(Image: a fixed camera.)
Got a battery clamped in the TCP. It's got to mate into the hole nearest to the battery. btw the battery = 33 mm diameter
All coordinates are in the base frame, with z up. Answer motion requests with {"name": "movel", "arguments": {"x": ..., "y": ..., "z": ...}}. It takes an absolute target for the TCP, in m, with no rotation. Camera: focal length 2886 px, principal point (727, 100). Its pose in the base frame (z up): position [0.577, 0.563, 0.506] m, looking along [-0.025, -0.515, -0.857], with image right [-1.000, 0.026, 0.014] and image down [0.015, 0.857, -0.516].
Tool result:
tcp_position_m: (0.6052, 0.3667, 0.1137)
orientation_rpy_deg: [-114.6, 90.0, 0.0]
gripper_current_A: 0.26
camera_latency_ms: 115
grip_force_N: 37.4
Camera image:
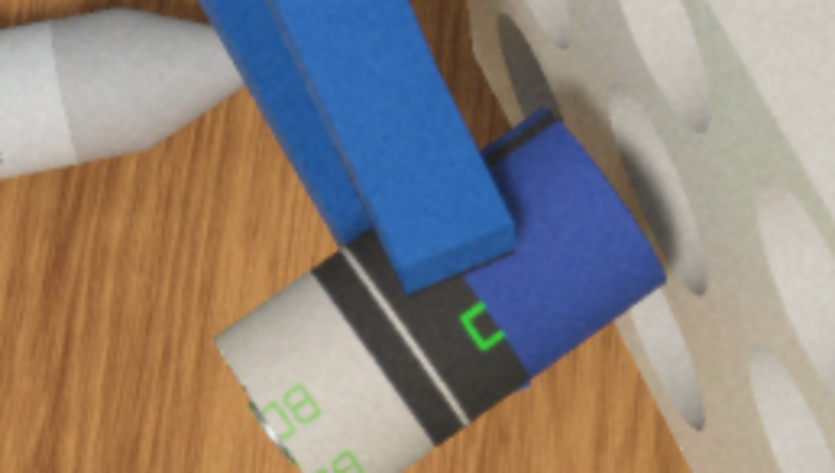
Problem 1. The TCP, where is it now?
(0.6052, 0.3667, 0.1137)
